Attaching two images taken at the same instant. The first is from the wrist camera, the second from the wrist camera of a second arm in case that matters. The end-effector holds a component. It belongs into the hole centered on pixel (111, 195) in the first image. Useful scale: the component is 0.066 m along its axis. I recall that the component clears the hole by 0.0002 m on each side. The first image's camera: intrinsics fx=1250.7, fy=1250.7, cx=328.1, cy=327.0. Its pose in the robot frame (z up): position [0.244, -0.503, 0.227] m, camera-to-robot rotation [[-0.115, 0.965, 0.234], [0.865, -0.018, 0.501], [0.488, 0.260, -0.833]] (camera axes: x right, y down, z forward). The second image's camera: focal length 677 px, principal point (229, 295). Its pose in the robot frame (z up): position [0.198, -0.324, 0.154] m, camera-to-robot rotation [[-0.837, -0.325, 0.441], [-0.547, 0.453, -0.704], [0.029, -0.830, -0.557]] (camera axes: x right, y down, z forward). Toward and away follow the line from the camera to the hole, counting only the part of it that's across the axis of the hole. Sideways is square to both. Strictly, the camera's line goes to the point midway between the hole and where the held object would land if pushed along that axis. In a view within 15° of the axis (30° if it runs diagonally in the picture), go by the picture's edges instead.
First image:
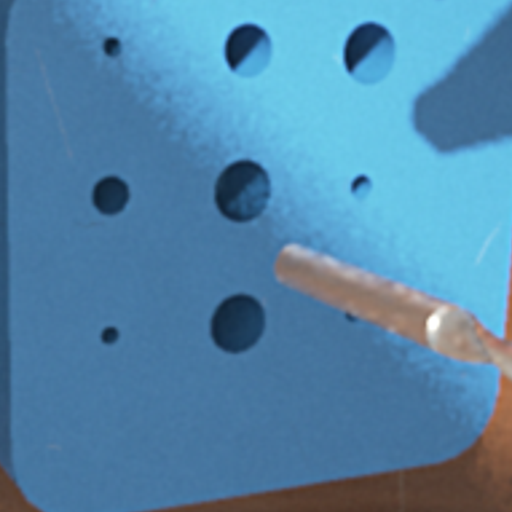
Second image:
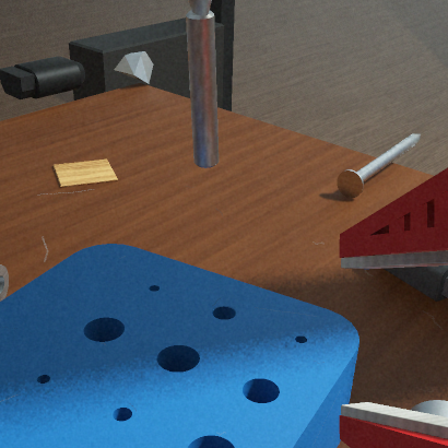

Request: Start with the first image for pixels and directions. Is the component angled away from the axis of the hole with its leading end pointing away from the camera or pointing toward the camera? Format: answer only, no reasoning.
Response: toward
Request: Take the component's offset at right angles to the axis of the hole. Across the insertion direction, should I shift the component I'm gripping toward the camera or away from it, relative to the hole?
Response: I should shift it toward the camera.
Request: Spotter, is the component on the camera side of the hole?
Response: No
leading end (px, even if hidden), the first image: (290, 264)
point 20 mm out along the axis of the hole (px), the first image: (164, 222)
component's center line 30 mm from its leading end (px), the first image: (451, 330)
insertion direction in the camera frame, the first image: [-0.49, -0.26, 0.83]
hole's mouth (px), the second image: (224, 312)
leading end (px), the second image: (206, 163)
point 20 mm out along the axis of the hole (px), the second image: (226, 242)
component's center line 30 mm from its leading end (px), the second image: (199, 11)
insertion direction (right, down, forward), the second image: [-0.03, 0.83, 0.56]
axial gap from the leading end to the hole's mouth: 4.2 cm
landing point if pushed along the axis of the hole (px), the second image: (204, 326)
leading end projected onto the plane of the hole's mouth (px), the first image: (159, 202)
